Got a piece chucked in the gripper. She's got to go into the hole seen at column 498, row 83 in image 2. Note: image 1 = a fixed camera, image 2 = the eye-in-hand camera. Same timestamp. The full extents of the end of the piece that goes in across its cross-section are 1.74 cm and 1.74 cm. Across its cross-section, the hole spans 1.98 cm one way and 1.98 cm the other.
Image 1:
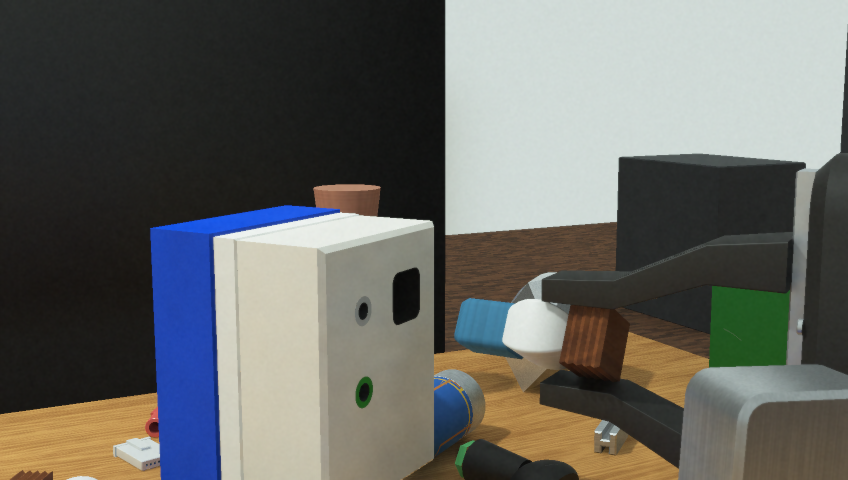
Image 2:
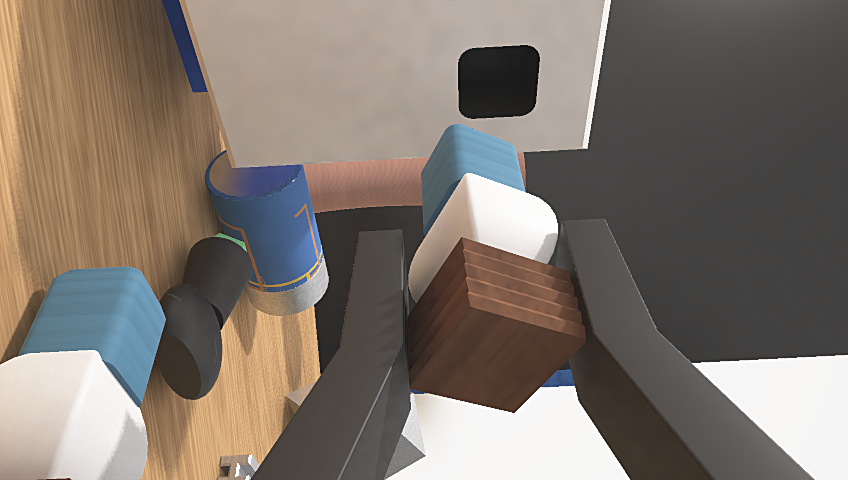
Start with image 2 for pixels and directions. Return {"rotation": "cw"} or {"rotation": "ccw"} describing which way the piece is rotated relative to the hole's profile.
{"rotation": "cw"}
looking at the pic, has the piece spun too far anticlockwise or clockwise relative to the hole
clockwise
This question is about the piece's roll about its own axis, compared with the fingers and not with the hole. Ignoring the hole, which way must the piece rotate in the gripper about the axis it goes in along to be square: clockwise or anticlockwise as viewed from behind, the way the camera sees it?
anticlockwise
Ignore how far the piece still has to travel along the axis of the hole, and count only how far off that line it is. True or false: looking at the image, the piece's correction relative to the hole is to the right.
True
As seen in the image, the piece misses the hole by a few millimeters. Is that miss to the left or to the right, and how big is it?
To the left, 10.3 mm
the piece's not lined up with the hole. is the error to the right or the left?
to the left
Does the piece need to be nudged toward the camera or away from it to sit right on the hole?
Toward it
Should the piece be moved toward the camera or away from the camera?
toward the camera
